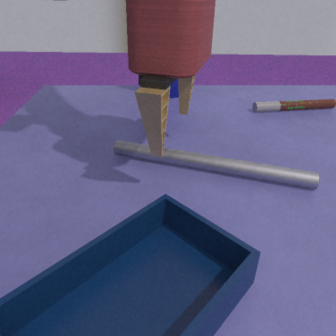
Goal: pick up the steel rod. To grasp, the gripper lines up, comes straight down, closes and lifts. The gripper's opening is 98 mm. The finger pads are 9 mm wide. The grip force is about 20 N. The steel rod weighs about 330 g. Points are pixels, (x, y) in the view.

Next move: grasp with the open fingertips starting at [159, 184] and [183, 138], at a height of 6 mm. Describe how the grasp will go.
It's held firmly, and lifts cleanly.
